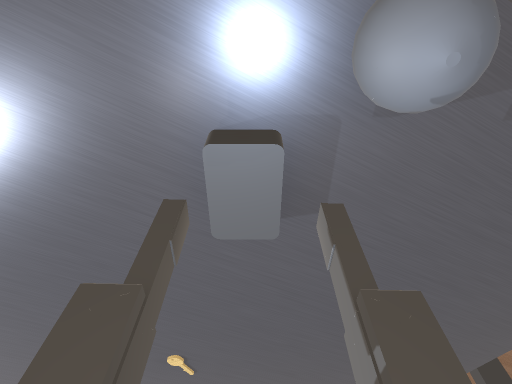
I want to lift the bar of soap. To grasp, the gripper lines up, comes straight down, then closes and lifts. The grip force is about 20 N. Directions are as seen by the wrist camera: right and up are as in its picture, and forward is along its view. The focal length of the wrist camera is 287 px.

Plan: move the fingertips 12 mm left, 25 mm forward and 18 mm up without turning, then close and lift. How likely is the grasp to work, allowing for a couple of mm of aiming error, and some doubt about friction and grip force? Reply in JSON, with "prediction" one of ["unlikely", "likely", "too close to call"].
{"prediction": "unlikely"}
